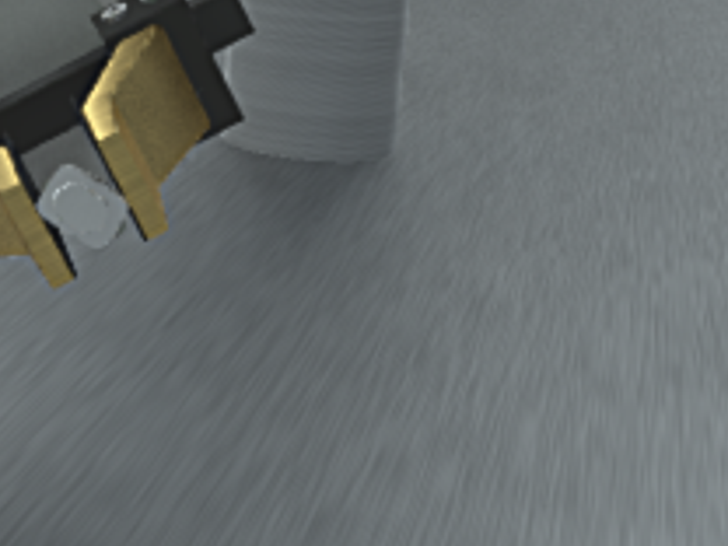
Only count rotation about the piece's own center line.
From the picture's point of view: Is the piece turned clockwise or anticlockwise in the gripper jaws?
Anticlockwise
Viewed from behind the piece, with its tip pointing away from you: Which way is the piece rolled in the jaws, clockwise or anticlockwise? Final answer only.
Clockwise
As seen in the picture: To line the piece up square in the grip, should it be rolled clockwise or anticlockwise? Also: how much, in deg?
31 degrees clockwise
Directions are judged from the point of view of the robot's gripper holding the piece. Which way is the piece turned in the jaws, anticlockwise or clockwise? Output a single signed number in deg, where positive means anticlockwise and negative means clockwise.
-31
